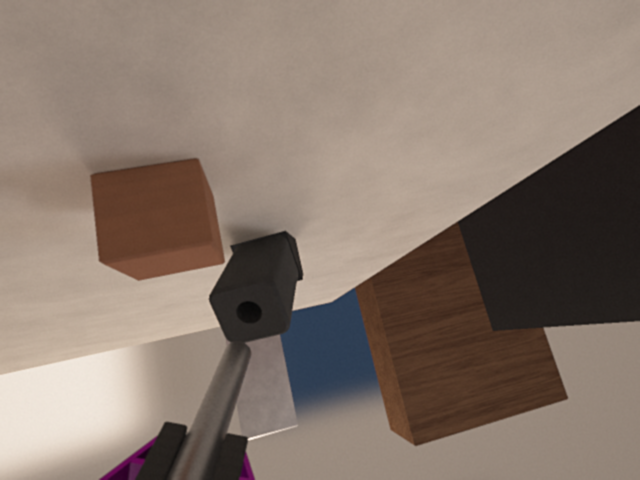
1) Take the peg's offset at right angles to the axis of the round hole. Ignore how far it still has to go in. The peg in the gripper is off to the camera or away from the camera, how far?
Away from the camera, 8 mm.

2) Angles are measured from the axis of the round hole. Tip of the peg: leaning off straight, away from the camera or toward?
Away
